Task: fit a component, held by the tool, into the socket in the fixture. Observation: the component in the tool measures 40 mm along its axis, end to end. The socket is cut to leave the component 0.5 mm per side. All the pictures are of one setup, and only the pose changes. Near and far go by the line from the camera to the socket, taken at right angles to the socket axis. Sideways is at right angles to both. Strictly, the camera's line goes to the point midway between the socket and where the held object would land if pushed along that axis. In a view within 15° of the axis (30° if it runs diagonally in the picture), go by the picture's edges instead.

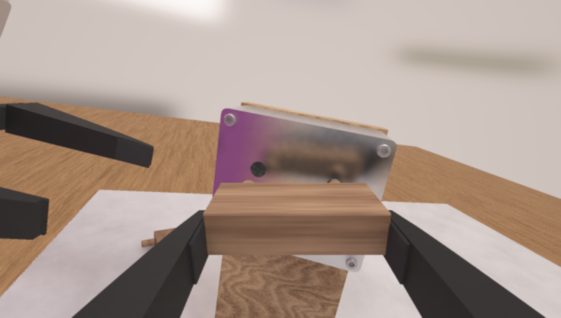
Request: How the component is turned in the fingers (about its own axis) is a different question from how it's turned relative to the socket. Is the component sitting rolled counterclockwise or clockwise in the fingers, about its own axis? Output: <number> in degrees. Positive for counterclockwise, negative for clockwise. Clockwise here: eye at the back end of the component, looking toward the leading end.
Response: 0
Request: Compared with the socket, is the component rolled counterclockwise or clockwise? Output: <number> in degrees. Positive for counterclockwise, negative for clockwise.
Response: 9
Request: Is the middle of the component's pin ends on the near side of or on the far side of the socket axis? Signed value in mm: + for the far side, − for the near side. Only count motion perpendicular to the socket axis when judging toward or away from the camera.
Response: 0.5
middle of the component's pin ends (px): (291, 187)
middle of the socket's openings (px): (295, 178)
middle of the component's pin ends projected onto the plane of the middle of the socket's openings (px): (295, 178)

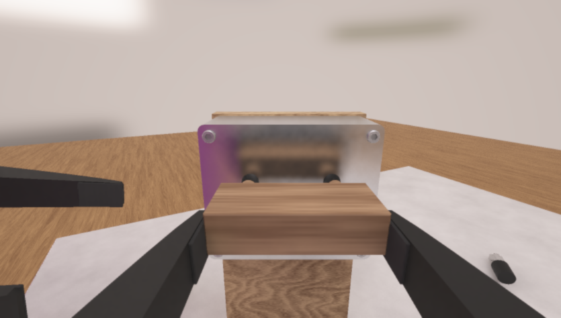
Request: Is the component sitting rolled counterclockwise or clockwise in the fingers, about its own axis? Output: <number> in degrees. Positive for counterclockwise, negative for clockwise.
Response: 0
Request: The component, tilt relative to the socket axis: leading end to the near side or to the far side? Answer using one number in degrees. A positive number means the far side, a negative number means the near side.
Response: 0
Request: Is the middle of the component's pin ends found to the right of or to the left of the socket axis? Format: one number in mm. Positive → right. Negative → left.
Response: 0.0
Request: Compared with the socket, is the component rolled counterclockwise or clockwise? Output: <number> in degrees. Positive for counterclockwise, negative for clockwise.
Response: 0
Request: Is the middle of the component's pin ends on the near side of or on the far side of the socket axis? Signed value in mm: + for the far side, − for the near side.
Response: 0.0
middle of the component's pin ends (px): (291, 187)
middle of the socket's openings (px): (291, 182)
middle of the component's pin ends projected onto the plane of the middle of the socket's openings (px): (291, 182)
